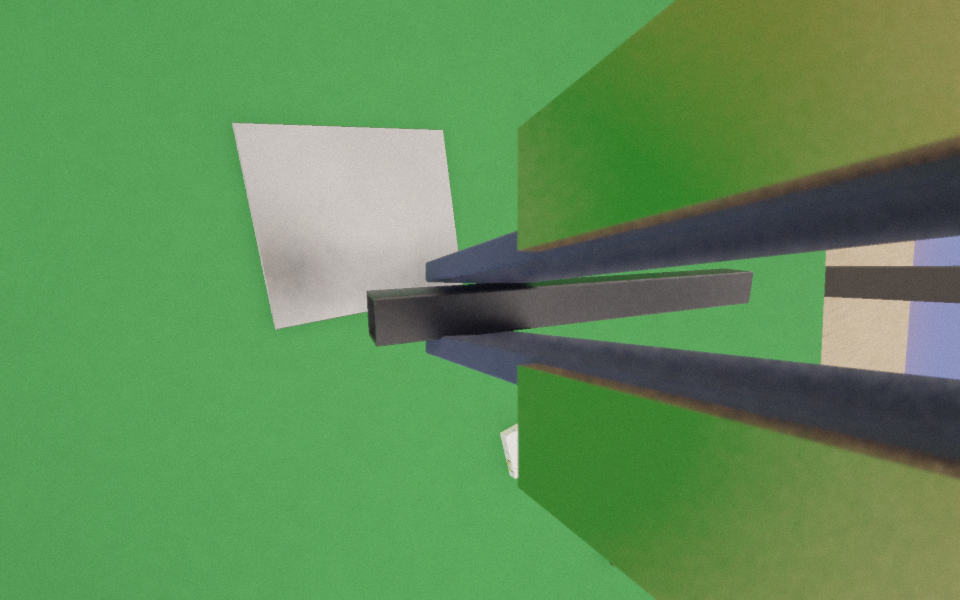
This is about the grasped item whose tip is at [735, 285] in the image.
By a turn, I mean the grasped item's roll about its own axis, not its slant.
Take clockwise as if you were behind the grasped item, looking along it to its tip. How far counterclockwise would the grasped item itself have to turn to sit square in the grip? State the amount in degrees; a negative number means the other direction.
11

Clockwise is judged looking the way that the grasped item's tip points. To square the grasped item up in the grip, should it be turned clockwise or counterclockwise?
counterclockwise
